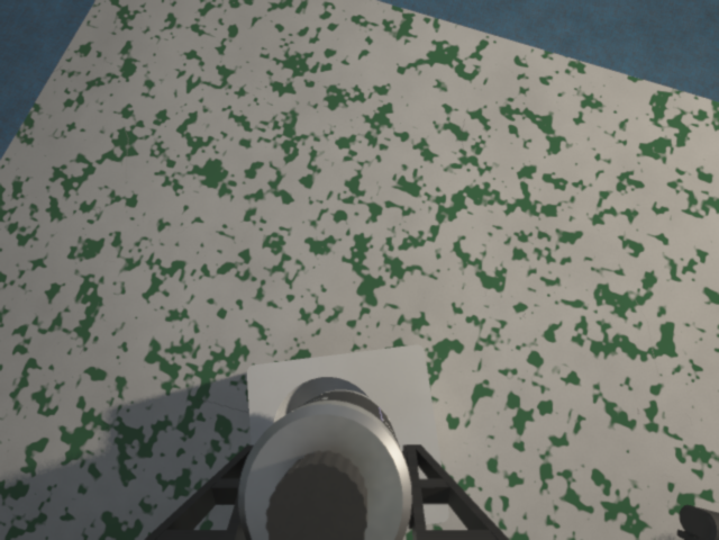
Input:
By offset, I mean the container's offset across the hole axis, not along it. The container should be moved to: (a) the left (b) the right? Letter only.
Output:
a

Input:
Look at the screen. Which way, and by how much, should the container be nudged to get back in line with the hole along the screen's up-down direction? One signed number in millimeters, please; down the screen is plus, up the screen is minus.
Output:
-1 mm

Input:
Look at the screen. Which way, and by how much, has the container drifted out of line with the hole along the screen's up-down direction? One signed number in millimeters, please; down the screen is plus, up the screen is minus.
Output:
+1 mm

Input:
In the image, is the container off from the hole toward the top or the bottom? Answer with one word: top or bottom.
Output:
bottom
